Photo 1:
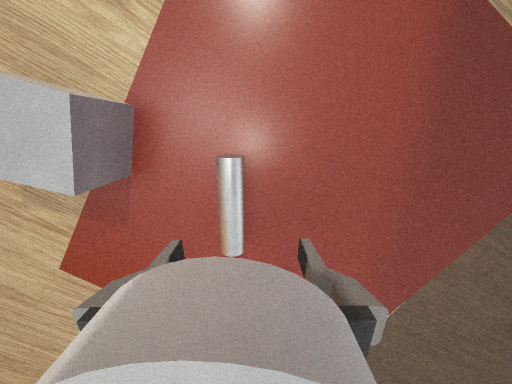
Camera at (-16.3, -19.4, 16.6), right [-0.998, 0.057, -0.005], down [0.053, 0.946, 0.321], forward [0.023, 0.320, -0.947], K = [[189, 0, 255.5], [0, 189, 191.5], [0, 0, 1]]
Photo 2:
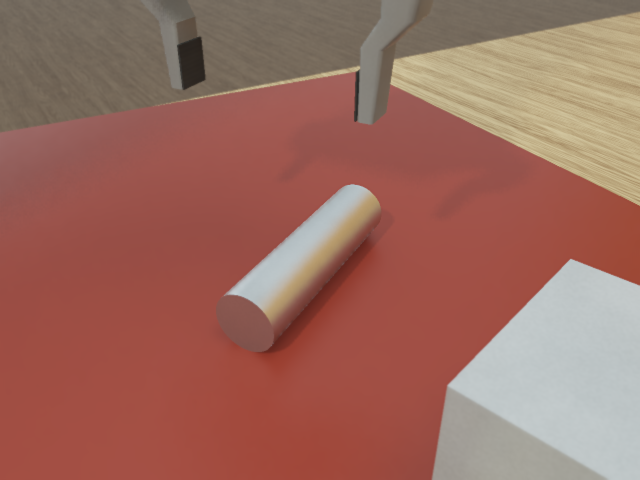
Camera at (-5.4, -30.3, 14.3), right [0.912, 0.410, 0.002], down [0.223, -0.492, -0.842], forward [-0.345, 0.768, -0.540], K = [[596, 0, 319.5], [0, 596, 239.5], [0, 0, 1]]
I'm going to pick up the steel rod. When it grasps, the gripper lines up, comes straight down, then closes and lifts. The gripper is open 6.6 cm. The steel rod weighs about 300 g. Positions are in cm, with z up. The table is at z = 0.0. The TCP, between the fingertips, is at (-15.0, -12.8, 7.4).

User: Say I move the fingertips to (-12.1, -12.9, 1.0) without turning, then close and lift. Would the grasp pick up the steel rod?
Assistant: Yes.
